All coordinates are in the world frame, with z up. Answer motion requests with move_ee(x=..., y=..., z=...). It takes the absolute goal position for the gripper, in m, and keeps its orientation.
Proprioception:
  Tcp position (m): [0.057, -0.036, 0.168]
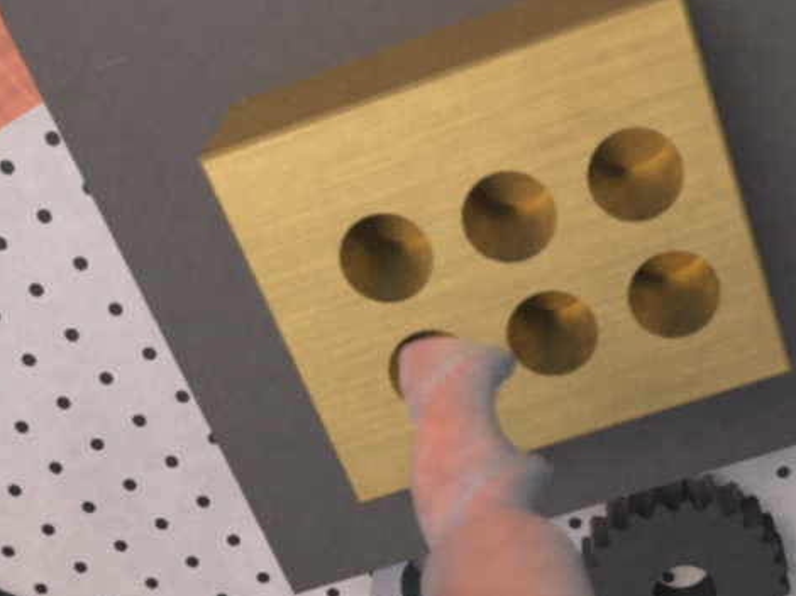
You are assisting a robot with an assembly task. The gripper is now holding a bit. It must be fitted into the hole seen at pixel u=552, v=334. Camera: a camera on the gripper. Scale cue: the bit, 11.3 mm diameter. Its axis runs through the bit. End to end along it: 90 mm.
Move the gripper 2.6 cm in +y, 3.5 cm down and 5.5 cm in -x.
move_ee(x=0.002, y=-0.010, z=0.133)
